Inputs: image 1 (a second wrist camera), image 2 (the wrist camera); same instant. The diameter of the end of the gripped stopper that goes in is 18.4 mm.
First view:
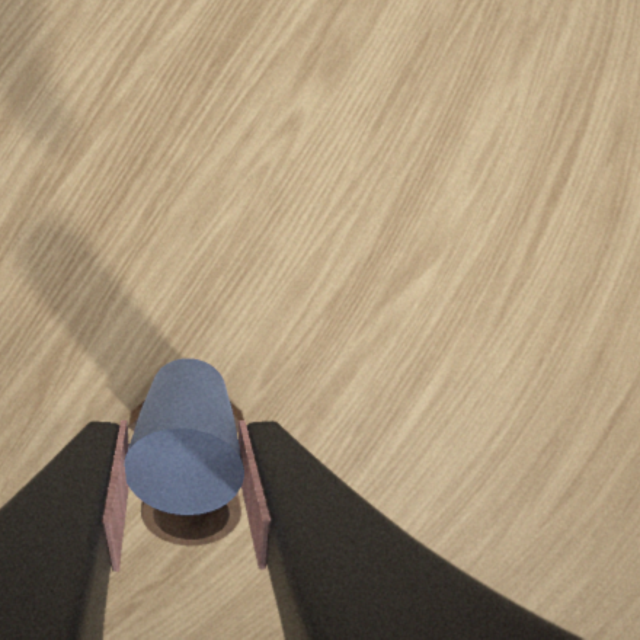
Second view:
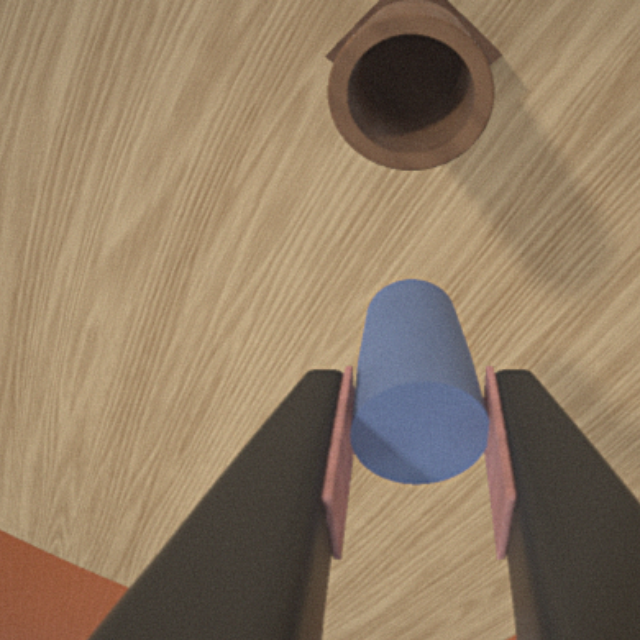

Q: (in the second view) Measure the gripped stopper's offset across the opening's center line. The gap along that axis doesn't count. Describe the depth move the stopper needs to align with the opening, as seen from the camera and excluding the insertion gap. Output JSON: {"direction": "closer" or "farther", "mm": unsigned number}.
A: {"direction": "closer", "mm": 40}
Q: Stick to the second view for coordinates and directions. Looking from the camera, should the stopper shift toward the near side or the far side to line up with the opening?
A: Near side
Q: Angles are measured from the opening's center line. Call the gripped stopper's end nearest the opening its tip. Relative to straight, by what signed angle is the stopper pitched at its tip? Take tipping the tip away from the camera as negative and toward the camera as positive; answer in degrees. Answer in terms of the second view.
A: -2°
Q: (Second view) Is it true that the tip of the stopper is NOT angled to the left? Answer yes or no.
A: no
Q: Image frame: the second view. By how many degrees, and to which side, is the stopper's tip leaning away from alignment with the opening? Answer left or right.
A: 3 degrees, left
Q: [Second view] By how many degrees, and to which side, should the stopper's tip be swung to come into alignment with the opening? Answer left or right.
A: 3 degrees, right
